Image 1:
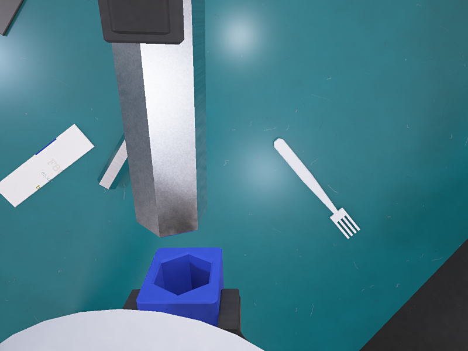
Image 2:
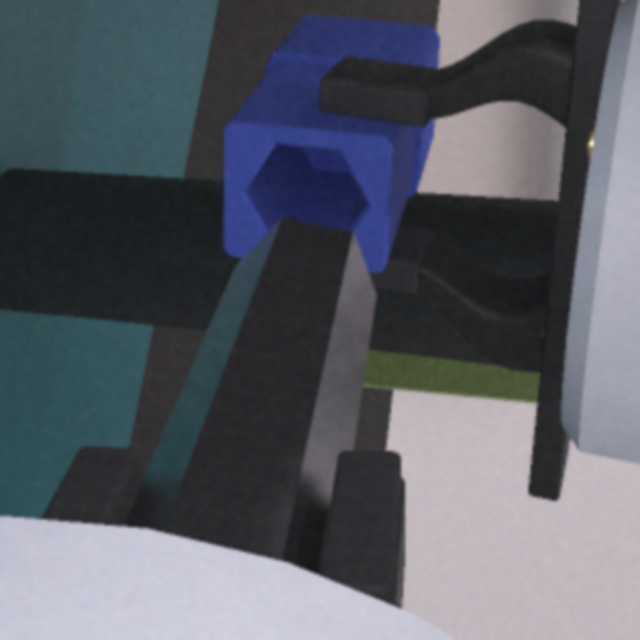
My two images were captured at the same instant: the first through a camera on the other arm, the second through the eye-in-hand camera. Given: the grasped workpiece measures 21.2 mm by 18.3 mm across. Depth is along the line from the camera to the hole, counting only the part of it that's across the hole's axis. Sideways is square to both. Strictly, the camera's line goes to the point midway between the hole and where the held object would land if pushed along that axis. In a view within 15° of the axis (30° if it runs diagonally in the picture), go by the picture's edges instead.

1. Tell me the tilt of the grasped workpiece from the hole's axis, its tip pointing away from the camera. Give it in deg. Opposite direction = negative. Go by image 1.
6
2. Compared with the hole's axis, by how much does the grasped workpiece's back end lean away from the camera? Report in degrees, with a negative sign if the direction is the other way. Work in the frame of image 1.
-6
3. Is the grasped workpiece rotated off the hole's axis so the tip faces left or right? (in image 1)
left
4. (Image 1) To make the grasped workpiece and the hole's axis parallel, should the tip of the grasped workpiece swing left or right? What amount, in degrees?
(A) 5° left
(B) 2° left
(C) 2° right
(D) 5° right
C
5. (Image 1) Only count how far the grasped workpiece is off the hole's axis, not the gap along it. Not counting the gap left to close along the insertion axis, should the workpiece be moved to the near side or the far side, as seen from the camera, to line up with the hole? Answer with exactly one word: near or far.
far
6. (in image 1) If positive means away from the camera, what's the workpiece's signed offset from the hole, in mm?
-6 mm
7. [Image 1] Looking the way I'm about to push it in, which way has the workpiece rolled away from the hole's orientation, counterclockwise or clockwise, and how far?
Clockwise, 9°.
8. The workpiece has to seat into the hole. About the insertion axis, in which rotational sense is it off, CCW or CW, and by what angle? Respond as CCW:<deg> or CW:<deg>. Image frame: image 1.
CW:9
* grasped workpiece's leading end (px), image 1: (173, 218)
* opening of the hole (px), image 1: (183, 271)
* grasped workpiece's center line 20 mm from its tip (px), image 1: (168, 158)
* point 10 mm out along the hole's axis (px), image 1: (181, 247)
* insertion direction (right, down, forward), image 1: [0.03, 0.92, 0.38]
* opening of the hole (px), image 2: (305, 198)
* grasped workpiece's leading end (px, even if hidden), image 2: (307, 276)
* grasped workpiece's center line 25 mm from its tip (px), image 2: (280, 368)
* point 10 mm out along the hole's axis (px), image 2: (291, 226)
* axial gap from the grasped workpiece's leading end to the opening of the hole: 25 mm
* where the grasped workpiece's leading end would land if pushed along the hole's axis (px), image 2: (340, 202)
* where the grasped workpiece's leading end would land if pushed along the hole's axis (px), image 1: (180, 283)
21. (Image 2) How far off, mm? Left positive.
-6 mm
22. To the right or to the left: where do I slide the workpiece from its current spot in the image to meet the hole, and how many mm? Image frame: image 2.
To the left, 6 mm
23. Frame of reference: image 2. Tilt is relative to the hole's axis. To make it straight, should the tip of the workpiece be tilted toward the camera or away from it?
The tip should be tilted 5° toward the camera.
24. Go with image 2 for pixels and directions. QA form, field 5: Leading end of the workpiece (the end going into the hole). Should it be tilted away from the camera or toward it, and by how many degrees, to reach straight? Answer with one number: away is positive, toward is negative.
-5°
